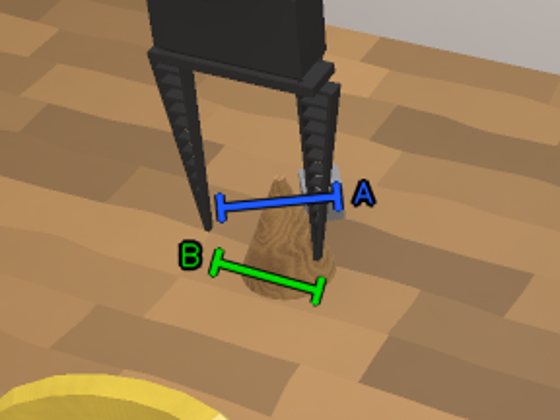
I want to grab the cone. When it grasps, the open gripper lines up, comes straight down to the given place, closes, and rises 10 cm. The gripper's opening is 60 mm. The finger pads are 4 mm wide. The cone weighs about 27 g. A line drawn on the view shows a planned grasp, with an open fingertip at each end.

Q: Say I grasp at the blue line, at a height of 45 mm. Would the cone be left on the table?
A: No
